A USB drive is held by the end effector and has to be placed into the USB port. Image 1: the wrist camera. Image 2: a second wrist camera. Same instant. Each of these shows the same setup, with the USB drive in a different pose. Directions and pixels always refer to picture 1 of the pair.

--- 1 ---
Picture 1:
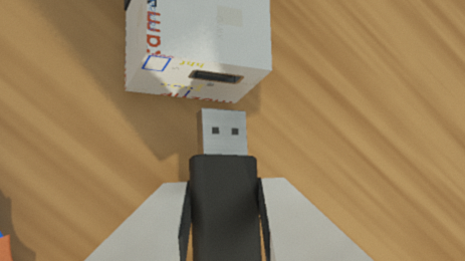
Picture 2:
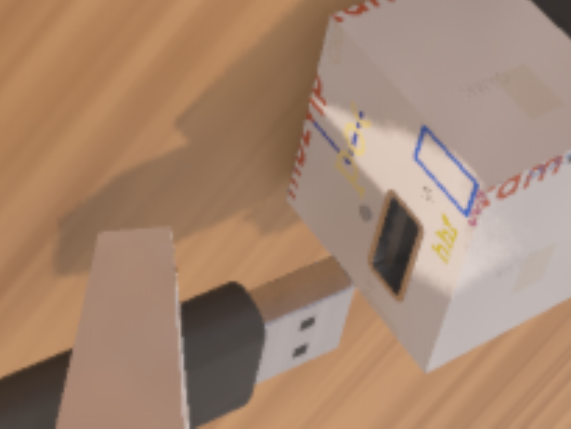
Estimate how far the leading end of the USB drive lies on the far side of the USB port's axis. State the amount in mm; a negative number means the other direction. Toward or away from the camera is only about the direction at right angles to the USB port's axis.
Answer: -2.5
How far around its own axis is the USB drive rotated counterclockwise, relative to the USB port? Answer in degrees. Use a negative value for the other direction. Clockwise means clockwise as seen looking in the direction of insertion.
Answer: -2
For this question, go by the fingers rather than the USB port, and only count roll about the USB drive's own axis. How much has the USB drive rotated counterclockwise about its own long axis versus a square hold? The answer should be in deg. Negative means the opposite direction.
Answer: -23
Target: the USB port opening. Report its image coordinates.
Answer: (216, 76)
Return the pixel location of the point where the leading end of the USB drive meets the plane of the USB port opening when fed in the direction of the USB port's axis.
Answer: (220, 73)

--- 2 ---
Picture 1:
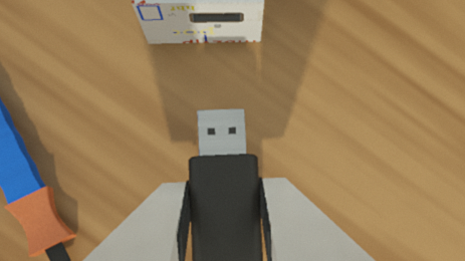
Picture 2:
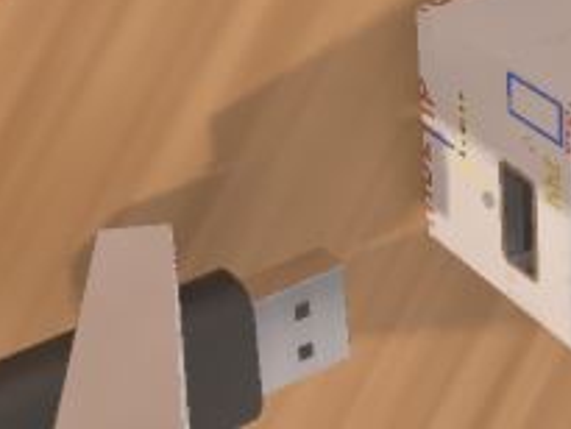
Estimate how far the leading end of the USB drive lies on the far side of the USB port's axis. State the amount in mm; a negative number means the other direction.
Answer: 0.0
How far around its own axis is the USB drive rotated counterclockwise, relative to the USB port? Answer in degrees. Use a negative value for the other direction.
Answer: 0
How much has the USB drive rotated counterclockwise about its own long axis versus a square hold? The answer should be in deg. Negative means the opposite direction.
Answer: 0
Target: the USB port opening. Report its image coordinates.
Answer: (216, 17)
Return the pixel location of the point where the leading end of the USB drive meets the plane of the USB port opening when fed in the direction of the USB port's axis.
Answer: (216, 17)

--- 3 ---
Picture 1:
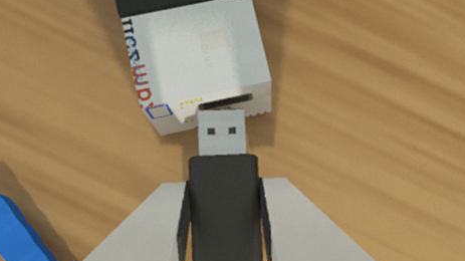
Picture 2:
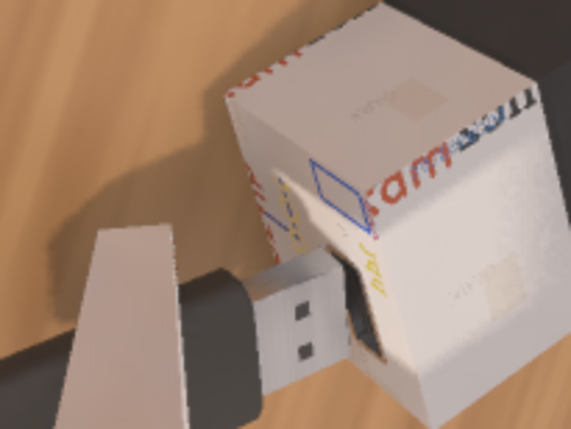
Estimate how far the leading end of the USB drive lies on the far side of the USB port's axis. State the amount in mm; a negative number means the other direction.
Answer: 0.3
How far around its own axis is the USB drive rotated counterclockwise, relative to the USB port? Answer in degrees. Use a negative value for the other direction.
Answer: -3
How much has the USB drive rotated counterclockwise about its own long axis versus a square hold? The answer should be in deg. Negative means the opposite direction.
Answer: 0
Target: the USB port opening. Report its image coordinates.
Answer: (225, 101)
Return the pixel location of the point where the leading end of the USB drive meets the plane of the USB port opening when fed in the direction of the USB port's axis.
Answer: (219, 103)
